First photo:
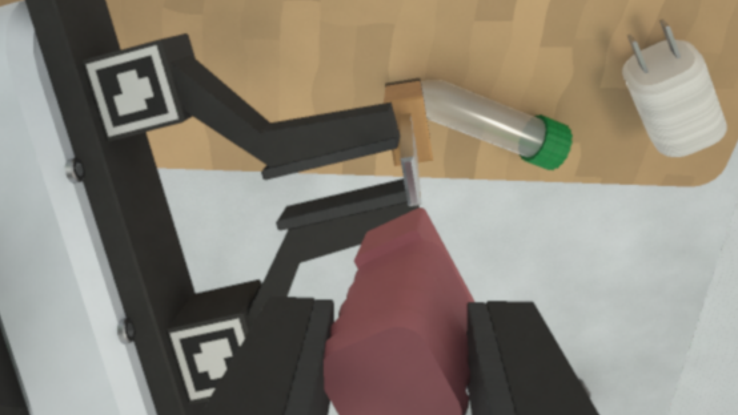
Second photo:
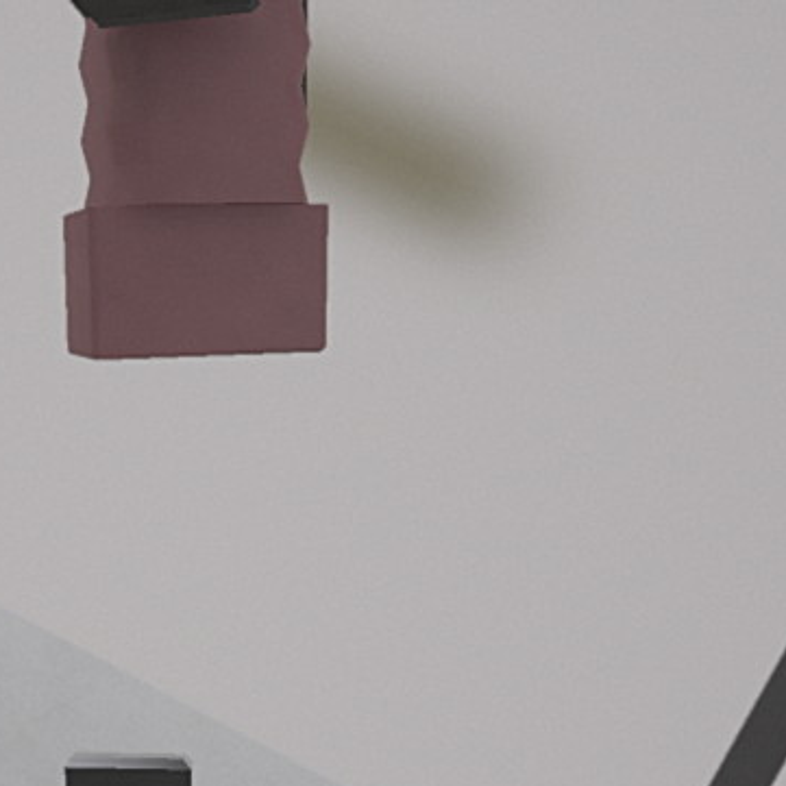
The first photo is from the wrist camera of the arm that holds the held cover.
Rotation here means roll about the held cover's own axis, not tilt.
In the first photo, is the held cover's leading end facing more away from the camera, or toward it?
away

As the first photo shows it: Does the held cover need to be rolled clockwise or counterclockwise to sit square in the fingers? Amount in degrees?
clockwise, 28 degrees

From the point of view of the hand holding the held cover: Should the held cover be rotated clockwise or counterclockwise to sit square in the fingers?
clockwise
